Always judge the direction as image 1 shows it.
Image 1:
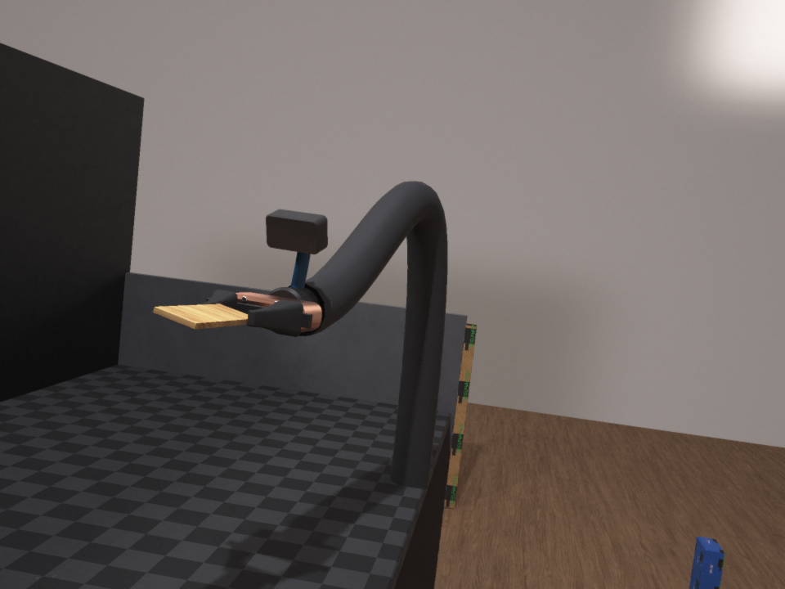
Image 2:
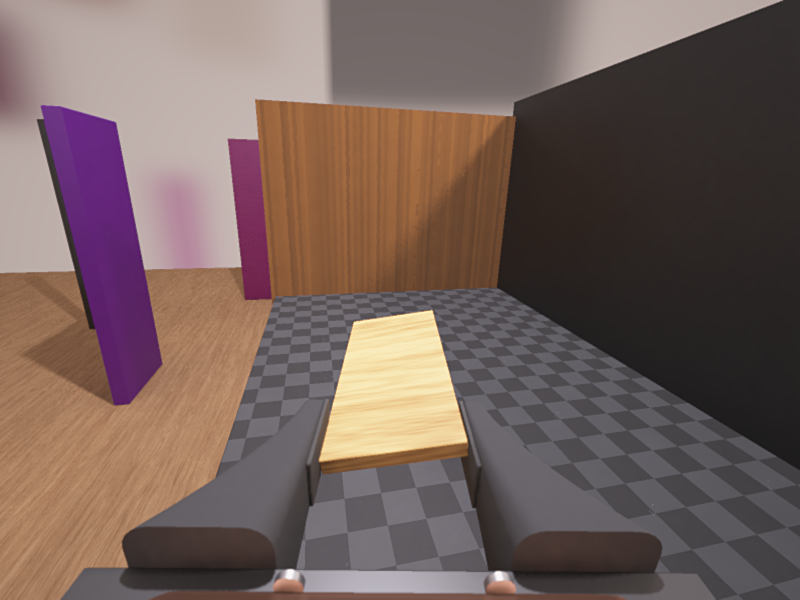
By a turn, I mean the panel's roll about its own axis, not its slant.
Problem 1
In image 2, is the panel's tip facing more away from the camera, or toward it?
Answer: away
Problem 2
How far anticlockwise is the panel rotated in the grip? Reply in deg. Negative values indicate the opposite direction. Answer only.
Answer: -10.3
